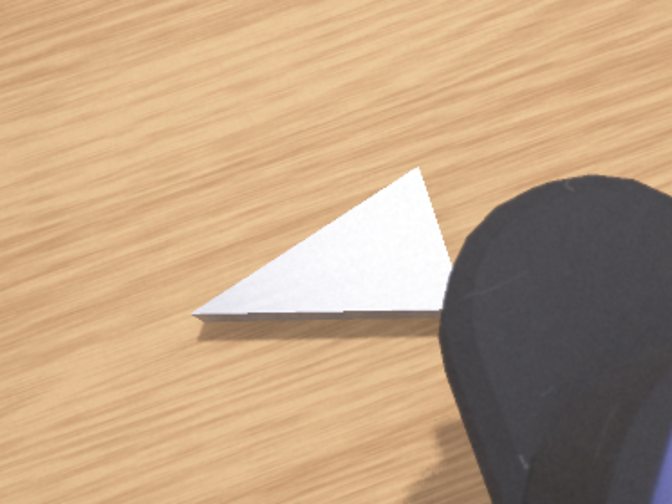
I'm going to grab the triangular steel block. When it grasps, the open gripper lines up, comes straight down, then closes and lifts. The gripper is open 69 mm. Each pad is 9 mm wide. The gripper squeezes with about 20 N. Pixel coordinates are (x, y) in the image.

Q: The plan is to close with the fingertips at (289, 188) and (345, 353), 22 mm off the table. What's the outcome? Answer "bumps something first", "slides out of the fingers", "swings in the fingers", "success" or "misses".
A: misses
